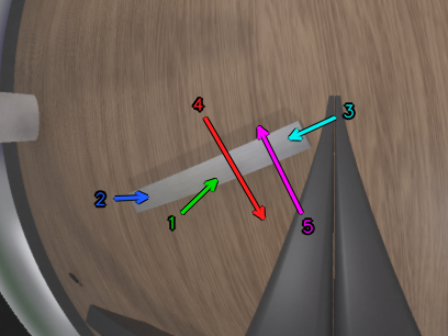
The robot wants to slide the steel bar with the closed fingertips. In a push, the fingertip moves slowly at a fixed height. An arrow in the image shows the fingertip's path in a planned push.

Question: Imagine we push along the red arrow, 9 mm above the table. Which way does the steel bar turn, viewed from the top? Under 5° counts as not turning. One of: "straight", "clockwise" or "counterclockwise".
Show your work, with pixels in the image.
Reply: The push goes from [205, 118] to [262, 217].
In the image, it goes mostly down.
The center of mass is at [202, 176].
The push's line passes right of the center of mass.
Pushing down, right of the center of mass, turns it clockwise.
Answer: clockwise
